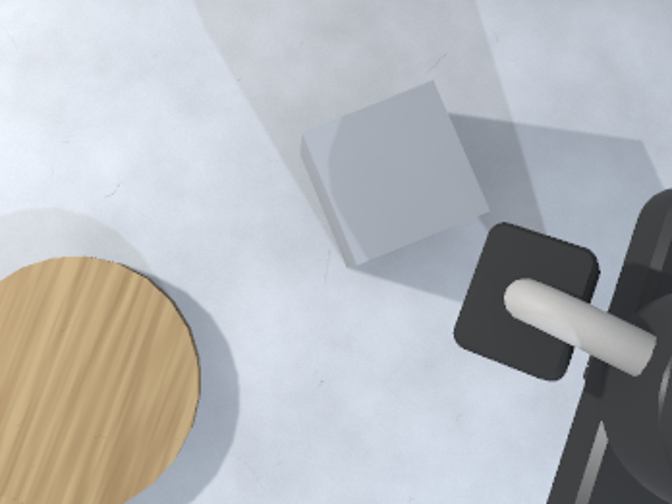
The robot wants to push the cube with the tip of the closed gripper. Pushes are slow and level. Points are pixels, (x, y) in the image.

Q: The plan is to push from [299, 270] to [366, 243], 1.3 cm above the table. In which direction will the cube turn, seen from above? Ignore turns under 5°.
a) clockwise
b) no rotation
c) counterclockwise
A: c
